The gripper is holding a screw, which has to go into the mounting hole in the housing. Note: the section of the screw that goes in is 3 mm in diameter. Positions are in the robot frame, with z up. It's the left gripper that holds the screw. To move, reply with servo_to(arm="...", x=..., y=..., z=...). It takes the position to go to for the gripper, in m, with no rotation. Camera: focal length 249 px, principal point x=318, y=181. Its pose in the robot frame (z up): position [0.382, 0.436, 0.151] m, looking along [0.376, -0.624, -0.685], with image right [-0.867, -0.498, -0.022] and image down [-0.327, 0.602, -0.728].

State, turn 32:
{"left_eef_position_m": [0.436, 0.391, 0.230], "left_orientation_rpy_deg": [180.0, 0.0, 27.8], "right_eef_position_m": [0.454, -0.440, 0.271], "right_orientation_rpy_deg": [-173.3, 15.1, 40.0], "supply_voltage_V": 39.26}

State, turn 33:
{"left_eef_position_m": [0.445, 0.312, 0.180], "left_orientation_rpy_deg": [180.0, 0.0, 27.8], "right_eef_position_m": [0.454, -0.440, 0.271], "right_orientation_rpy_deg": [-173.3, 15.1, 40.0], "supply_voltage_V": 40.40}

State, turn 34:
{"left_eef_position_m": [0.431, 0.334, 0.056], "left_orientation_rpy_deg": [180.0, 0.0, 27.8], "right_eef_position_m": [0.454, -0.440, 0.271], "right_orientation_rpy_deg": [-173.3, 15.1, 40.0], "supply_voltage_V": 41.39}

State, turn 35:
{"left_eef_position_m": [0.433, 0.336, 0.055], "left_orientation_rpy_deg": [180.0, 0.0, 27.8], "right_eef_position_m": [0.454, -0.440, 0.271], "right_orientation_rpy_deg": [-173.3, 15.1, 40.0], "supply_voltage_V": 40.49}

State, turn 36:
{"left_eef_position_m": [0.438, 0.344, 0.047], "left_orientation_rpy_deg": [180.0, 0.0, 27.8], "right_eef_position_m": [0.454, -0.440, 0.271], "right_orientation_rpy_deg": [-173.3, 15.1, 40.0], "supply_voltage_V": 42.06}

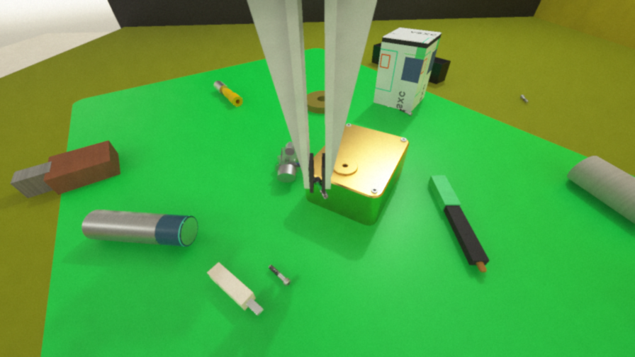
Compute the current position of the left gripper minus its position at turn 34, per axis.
[0.007, 0.010, -0.009]
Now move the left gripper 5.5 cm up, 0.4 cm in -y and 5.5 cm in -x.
servo_to(arm="left", x=0.383, y=0.340, z=0.102)
